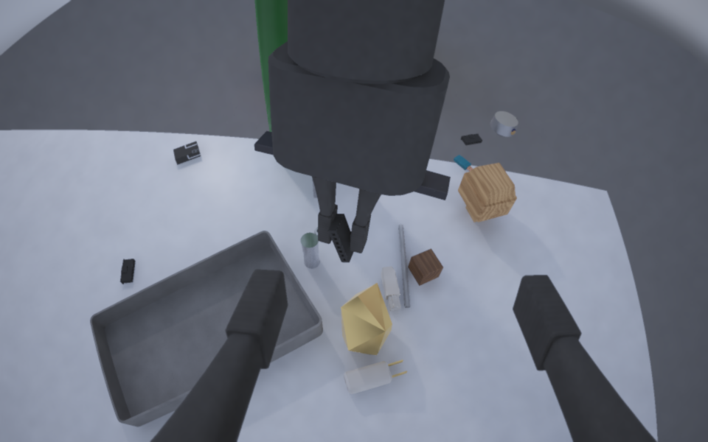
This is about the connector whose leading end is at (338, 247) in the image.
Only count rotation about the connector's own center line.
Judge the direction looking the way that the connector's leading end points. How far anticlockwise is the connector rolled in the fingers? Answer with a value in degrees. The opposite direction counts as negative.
-21.0
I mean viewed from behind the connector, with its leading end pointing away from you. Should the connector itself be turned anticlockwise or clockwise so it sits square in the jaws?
anticlockwise
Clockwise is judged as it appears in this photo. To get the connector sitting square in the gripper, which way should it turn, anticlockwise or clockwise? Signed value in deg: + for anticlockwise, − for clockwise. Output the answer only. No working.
-21.0
